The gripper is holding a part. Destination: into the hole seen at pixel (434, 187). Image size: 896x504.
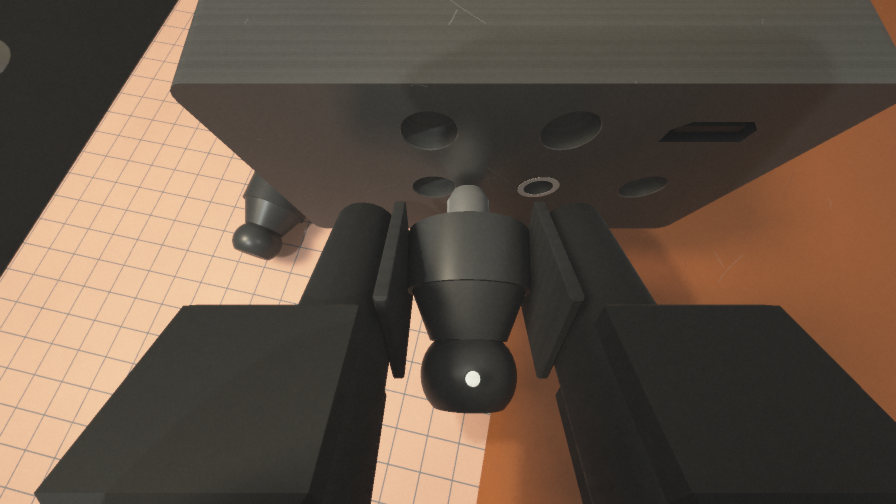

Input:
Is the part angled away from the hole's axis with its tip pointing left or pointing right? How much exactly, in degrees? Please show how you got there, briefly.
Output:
Tip at (468, 192)
30 mm back along its center line: (468, 327)
If it were straight, that would be at (470, 328)
The difference has a component of 2.9 px left
At about 5.04 px/mm, that's 2.9 / 5.04 = 0.6 mm
Its tail end leans asin(0.6 / 30) = 1° that way, so its tip points right
Answer: 1° right
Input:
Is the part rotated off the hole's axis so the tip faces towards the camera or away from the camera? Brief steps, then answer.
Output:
If it were straight, the part would be seen about 63° from end-on
It's seen about 61° from end-on
Its tail end leans 63 - 61 = 2° towards the camera, so its tip points away from the camera
Answer: away
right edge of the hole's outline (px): (455, 187)
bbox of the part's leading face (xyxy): [453, 184, 483, 199]
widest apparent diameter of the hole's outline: 42 px
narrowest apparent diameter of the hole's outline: 20 px
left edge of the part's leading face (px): (453, 192)
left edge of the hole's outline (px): (413, 187)
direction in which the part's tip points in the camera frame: [0.02, -0.95, 0.31]
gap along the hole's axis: 1.6 mm
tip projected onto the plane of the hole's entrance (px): (468, 186)
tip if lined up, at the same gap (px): (434, 193)
